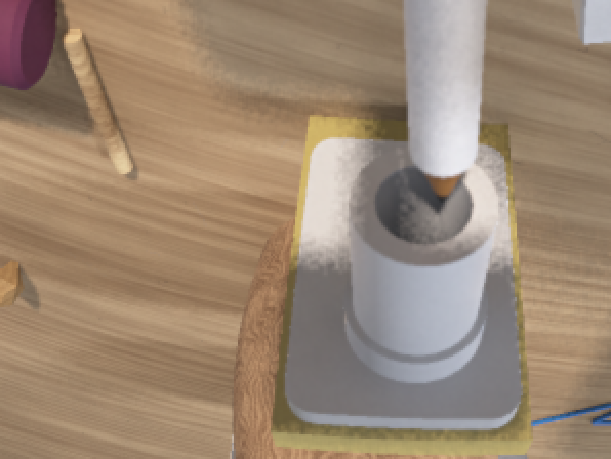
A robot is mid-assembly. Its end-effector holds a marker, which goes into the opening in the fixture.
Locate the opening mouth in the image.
[424, 203]

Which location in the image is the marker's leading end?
[442, 200]

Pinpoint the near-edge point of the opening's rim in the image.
[419, 244]

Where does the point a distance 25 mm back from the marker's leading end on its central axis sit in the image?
[443, 119]

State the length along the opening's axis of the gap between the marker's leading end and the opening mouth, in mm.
1

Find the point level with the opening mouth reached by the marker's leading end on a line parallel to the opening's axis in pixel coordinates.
[442, 203]

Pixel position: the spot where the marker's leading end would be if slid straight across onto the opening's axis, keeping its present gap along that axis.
[424, 199]

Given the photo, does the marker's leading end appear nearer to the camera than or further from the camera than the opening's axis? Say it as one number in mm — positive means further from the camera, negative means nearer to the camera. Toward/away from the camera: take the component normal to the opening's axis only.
0

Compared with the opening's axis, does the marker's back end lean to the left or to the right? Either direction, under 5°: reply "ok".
ok

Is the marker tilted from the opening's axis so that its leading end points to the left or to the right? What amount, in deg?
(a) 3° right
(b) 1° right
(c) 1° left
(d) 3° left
a

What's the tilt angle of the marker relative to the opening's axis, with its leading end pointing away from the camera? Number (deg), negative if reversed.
4

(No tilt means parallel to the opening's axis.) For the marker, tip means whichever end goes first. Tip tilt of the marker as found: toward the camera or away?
As found, the tip is tilted 4° away from the camera.
